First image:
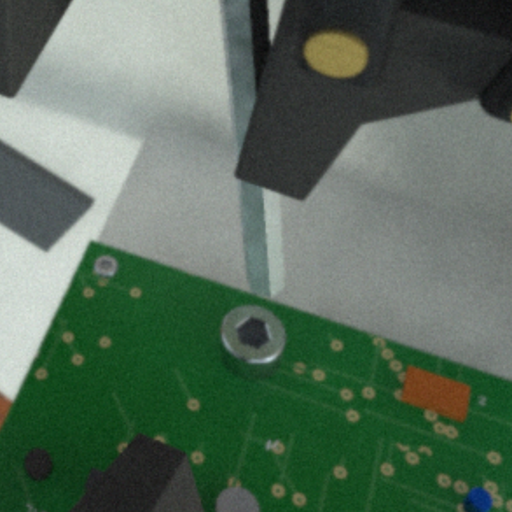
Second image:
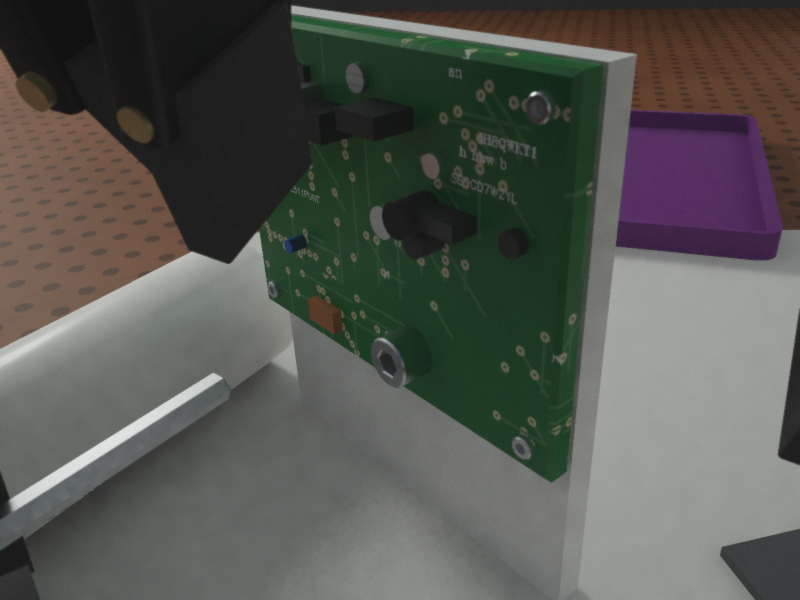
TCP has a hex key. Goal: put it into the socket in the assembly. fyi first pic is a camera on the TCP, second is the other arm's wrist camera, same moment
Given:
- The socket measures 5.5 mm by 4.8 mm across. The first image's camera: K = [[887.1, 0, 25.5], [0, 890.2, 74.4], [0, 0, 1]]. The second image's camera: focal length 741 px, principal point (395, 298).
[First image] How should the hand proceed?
Tilt the hex key's tail end 9° to the right and 4° nearer to the camera, pivoting on its tip. Move the hex key 10.6 mm further from the camera. Then push it straight in.

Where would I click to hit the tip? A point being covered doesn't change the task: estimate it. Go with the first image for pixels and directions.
(265, 283)

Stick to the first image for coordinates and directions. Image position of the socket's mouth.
(253, 332)

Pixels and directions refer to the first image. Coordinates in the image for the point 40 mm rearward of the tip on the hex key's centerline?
(247, 49)

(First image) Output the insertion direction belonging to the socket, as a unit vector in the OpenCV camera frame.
[0.10, 0.69, 0.71]

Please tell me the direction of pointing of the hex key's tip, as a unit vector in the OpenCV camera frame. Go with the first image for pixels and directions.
[0.21, 0.76, 0.62]

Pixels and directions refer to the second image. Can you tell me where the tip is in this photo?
(222, 385)

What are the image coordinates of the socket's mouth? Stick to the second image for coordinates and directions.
(386, 363)

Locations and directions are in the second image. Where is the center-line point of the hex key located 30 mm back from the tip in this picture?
(49, 496)

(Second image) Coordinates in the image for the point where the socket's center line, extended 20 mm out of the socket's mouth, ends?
(300, 408)

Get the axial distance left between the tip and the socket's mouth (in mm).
32.8 mm

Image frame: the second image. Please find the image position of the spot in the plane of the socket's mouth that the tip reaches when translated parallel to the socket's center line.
(378, 313)

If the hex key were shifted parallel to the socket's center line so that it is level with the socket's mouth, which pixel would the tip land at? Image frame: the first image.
(245, 392)
